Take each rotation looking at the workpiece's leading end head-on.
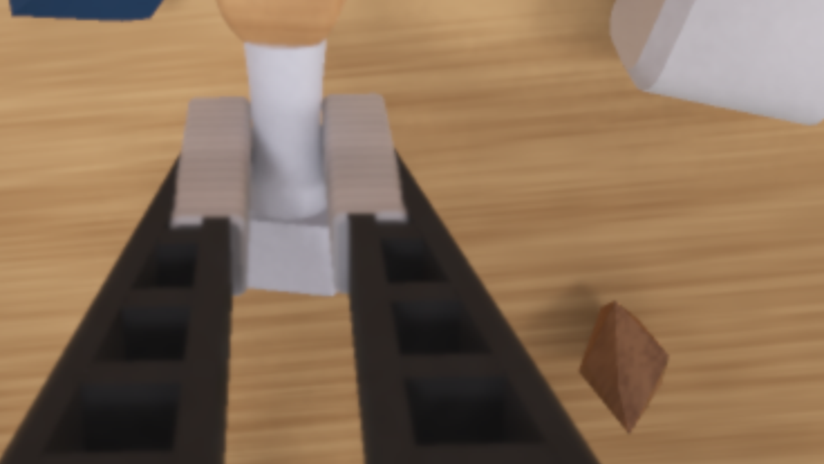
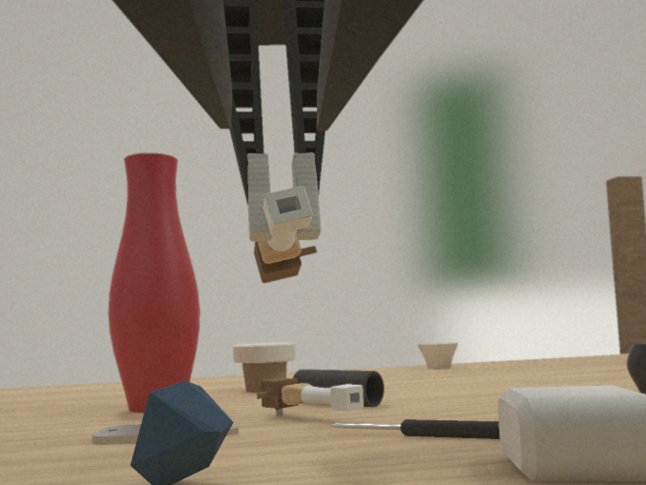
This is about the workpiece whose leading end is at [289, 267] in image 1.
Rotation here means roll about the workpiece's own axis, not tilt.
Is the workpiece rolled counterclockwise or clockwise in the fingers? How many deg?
Counterclockwise, 12°
